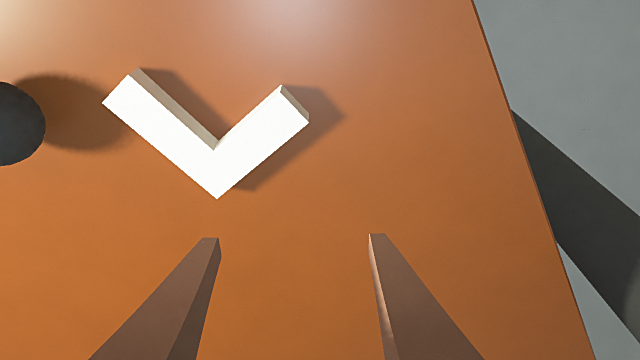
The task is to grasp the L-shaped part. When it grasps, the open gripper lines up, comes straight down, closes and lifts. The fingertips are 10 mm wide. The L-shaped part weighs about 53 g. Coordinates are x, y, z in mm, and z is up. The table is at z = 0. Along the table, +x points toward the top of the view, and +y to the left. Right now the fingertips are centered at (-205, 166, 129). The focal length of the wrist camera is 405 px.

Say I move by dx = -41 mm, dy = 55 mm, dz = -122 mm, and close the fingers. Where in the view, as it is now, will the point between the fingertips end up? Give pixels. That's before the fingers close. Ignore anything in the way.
(222, 177)

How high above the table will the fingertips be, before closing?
7 mm

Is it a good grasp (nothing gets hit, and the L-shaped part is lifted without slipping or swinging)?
No.

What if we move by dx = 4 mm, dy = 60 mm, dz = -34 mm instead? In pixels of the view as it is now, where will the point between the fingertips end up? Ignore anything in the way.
(159, 188)

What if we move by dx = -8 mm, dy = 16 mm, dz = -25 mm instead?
(259, 220)

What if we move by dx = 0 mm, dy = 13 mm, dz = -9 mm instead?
(261, 230)

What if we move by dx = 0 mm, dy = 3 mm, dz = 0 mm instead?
(286, 244)
